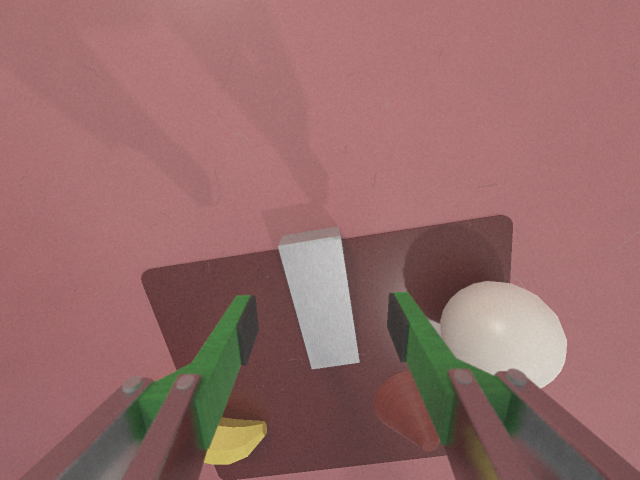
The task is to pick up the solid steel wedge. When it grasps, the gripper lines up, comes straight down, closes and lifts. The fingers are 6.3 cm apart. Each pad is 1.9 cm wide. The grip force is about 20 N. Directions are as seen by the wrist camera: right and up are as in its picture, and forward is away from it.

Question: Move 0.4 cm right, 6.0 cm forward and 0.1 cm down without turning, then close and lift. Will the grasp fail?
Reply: No

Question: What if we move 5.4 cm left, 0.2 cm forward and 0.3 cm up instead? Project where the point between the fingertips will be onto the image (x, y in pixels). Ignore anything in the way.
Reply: [212, 304]

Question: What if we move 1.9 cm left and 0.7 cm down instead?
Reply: [283, 325]

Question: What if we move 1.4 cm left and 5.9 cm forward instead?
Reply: [301, 289]

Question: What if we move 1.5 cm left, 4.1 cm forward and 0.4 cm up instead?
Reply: [298, 288]

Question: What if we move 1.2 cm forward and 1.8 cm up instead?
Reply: [322, 271]

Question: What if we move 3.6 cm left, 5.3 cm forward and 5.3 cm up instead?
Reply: [268, 212]

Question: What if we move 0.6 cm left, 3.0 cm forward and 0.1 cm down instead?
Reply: [311, 300]

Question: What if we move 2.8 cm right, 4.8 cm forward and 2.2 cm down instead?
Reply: [364, 325]
